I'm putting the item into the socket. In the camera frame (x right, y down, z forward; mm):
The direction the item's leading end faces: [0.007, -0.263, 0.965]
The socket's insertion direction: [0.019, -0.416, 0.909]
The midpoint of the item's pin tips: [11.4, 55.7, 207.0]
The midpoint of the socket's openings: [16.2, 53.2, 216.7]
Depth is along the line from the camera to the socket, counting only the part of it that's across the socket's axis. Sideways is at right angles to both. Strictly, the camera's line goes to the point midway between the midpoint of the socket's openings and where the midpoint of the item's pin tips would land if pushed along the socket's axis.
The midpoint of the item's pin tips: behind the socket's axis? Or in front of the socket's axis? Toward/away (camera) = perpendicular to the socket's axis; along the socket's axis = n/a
in front
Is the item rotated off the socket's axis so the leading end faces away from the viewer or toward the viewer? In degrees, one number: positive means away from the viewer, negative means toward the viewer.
9
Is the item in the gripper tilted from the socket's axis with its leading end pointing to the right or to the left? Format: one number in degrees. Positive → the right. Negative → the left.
-1
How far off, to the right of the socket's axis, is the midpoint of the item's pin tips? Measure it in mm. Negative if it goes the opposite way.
-4
